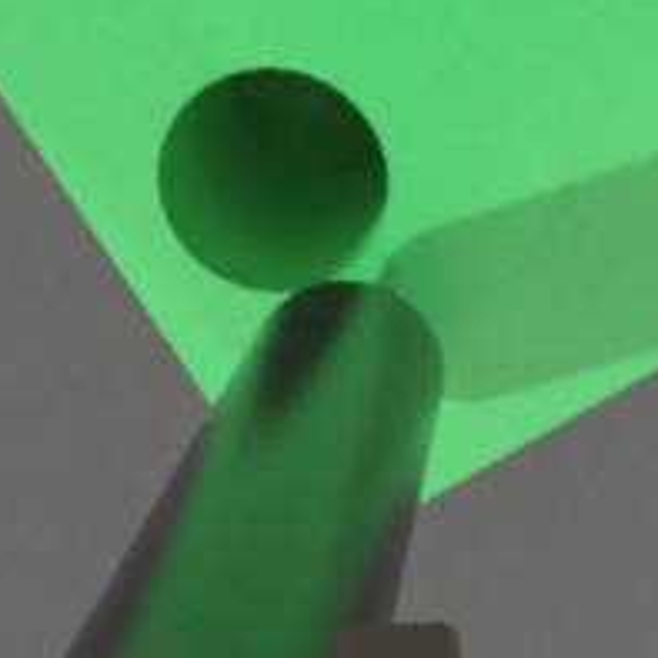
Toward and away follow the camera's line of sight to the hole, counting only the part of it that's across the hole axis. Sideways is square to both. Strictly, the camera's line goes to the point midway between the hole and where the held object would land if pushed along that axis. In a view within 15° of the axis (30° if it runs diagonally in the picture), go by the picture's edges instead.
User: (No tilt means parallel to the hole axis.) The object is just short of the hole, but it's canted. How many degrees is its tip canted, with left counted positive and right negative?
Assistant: -2°
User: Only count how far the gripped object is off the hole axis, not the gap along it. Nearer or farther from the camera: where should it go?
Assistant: nearer
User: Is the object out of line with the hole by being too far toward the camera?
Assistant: No
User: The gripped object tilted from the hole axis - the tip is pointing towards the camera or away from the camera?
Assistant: away
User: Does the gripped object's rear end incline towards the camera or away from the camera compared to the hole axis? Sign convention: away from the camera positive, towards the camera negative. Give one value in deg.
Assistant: -3
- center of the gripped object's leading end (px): (346, 375)
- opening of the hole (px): (273, 181)
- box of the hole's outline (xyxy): [157, 67, 388, 292]
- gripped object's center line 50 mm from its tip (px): (272, 562)
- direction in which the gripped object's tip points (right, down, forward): [-0.03, -0.25, 0.97]
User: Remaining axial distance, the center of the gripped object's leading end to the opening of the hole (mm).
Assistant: Can't tell exactly when looking along the axis: about 2 to 24 mm. A side view would help.
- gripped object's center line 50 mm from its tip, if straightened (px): (279, 601)
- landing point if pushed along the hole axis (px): (356, 342)
